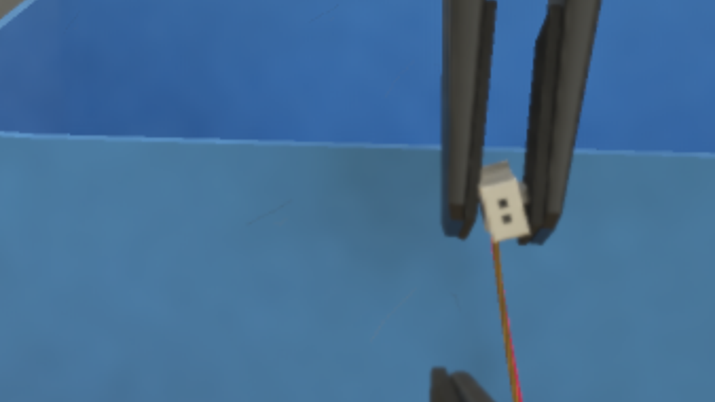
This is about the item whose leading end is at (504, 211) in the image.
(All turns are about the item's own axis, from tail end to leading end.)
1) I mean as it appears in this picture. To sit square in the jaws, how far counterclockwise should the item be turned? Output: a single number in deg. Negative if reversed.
-20
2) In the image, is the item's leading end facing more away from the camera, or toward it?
toward
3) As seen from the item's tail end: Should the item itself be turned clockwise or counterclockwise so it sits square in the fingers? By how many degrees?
counterclockwise, 20°
